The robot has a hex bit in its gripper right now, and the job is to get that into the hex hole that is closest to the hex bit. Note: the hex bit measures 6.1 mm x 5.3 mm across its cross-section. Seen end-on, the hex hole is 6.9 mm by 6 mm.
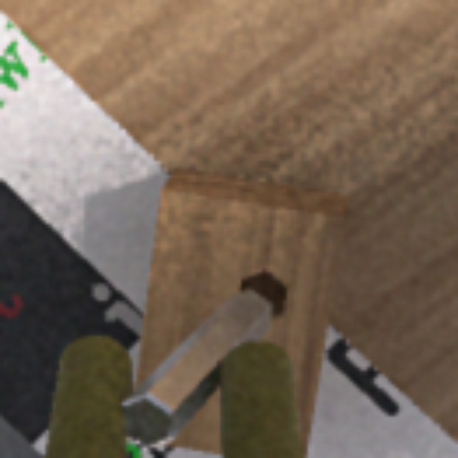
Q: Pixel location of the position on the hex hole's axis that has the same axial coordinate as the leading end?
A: (251, 336)
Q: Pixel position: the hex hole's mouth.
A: (262, 297)
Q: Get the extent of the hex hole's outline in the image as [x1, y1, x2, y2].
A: [237, 272, 287, 321]
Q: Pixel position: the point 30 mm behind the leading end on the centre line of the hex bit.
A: (161, 406)
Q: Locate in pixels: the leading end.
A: (249, 312)
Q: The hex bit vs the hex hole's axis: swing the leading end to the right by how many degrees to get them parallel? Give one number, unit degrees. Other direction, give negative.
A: -11
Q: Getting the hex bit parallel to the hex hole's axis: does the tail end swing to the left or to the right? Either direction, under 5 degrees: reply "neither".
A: right
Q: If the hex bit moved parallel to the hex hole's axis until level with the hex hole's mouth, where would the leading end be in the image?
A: (260, 275)
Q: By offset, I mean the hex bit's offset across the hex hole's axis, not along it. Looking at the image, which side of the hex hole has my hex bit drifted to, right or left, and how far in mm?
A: Left, 1.0 mm
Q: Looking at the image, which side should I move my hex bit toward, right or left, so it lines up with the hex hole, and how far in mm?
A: Right, 1.0 mm
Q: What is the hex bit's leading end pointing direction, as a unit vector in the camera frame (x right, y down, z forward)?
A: [0.30, -0.13, 0.94]
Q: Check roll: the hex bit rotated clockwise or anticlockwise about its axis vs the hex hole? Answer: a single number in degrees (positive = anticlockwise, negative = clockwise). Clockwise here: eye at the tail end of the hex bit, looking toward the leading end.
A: 6
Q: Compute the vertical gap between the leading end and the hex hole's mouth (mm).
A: 16.4 mm
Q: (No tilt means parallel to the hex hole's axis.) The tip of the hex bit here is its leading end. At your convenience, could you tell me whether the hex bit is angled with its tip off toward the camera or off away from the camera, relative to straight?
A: Toward
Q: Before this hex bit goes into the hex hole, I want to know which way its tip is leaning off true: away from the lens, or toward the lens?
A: Toward the lens
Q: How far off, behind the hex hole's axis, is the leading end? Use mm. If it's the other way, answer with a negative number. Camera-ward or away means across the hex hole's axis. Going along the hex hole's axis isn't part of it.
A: -2.8
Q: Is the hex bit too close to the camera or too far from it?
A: Too close
